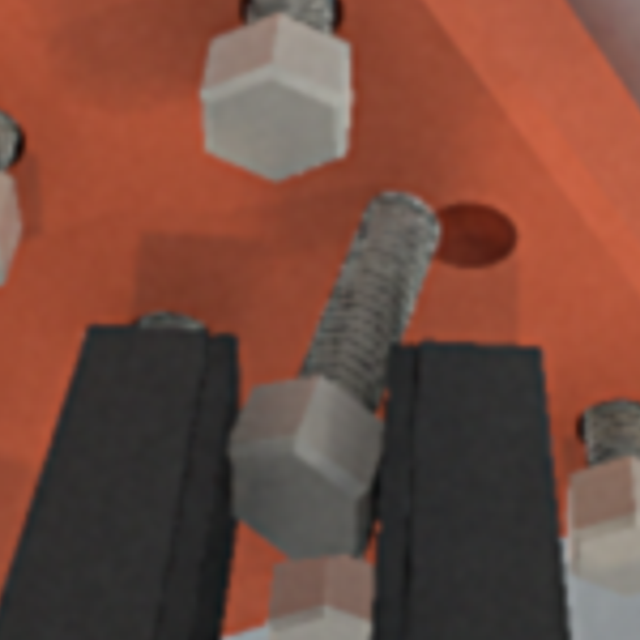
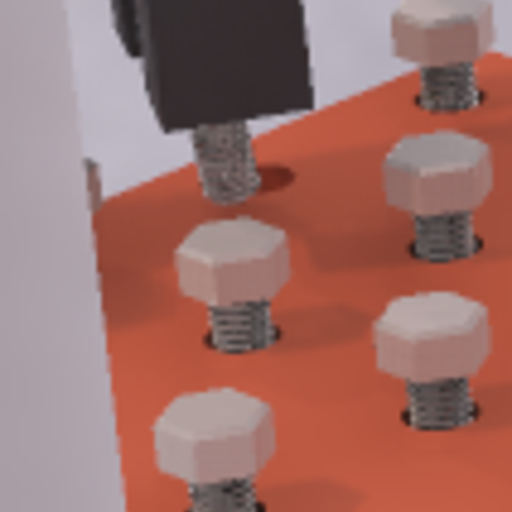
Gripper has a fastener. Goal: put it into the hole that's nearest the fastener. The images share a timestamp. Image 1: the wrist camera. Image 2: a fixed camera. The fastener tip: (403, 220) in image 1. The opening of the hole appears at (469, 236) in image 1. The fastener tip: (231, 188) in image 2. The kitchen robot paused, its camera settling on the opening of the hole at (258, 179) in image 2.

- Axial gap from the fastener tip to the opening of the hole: 1.6 mm
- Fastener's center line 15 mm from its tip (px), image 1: (338, 390)
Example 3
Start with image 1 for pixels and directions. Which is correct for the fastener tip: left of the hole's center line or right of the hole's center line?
Left
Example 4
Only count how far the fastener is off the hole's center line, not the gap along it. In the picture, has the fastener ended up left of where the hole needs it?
Yes
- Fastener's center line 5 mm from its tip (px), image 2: (223, 149)
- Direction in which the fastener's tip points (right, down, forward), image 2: [0.07, 0.67, 0.74]
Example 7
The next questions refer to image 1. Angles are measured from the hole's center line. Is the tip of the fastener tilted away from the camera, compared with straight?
Yes
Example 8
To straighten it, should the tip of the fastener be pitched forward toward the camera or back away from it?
The tip should be pitched forward toward the camera.
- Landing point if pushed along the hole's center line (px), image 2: (233, 203)
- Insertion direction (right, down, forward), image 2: [0.04, 0.85, 0.53]
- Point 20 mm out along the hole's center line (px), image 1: (468, 504)
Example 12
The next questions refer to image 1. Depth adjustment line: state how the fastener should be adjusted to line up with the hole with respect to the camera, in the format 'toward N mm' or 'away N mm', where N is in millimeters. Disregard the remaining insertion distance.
away 3.6 mm
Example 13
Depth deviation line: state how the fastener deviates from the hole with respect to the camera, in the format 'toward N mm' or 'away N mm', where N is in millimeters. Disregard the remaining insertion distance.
toward 3.6 mm
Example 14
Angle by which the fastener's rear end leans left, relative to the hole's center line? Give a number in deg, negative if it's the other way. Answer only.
15
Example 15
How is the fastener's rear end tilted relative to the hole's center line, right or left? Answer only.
Left
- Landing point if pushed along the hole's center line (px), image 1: (404, 202)
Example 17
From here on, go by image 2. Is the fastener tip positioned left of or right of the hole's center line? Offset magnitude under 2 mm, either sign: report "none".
Left
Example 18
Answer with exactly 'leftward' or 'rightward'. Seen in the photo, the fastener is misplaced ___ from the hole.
leftward
